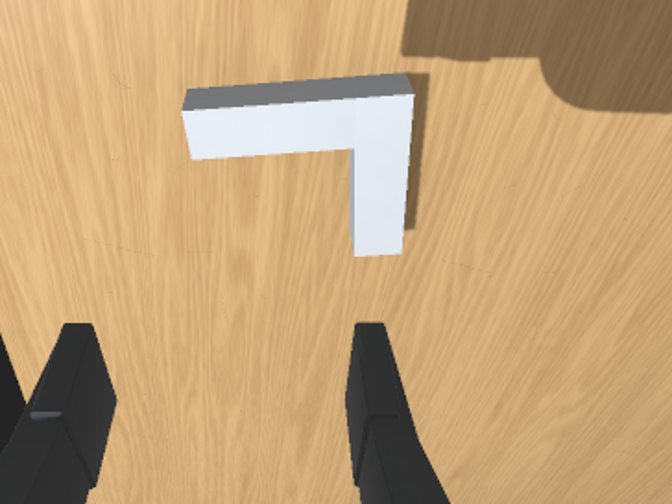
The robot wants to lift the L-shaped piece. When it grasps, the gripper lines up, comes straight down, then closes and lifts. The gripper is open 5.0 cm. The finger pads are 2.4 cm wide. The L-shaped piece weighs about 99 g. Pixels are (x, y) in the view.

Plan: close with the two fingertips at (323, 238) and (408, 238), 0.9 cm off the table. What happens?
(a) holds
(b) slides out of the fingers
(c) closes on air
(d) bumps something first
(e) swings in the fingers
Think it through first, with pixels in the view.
Way in: clear.
The fingers overlap it by 1.3 cm from their tips.
Width at the pads: 2.6 cm
Once gripped, the pads press on it head-on.
Weight: about 99 g
Center of mass: (331, 149), 6.6 cm horizontally from the middle of where it's gripped
The pads can hold that.
Answer: a
